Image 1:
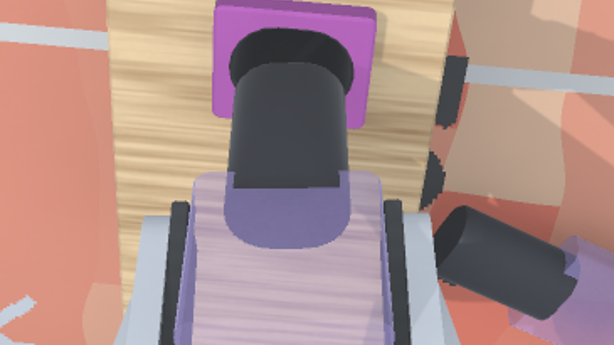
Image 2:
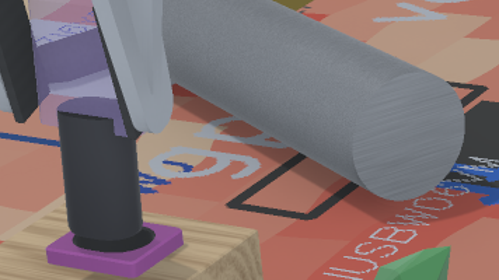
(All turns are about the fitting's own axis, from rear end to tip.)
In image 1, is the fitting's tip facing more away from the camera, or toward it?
Away

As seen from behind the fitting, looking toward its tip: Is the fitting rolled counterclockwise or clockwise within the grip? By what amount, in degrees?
0 degrees
